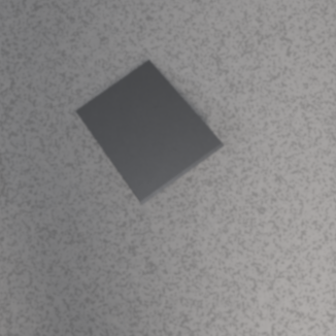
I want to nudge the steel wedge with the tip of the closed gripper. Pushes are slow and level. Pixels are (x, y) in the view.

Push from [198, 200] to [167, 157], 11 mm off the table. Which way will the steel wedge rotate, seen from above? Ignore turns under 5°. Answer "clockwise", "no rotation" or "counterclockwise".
no rotation
